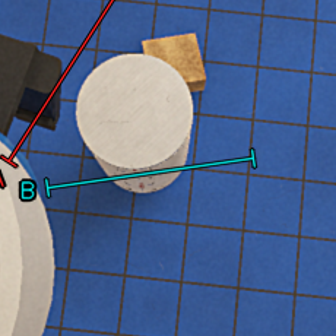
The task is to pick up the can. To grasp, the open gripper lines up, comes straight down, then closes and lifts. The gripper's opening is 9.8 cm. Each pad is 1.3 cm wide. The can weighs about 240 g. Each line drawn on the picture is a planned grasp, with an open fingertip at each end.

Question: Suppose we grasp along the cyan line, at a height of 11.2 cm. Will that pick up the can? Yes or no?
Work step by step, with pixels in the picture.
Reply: Open fingertips: (47, 187) and (253, 158)
Way in: clear.
The fingers overlap it by 2.2 cm from their tips.
They meet a corner or a slope.
That's too steep for friction to hold.
Answer: No
